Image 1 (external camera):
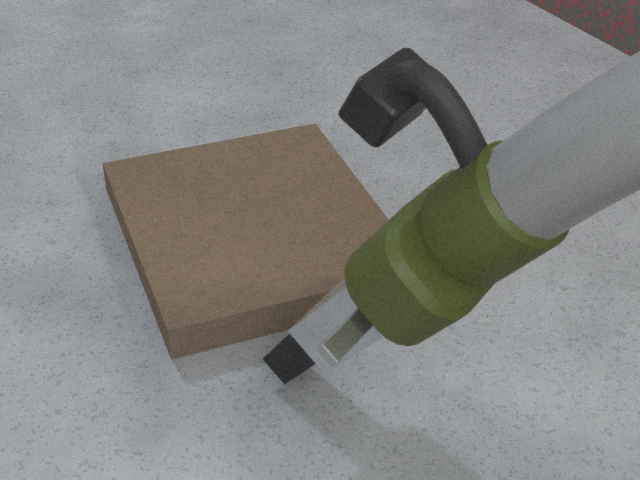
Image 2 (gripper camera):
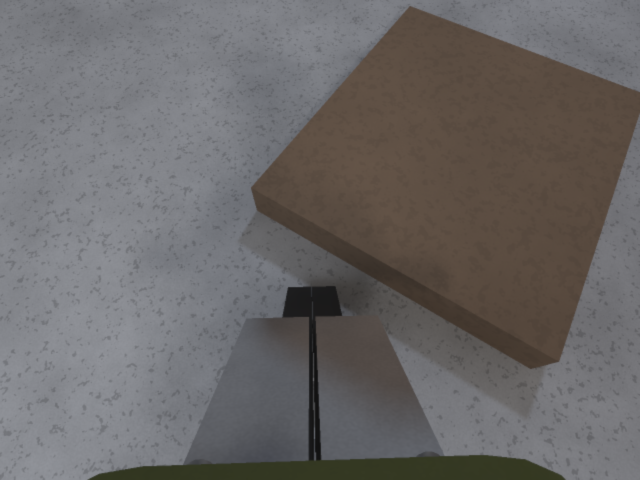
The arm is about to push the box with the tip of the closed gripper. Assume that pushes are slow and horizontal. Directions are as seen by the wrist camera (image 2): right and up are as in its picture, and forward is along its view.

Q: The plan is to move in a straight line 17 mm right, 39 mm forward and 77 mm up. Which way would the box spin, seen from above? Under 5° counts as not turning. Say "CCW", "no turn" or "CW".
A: CW

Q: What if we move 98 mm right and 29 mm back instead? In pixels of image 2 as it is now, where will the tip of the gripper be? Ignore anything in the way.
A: [554, 317]

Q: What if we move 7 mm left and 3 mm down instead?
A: [296, 310]

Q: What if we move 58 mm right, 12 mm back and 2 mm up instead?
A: [439, 303]

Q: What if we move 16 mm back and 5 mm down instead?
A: [311, 321]
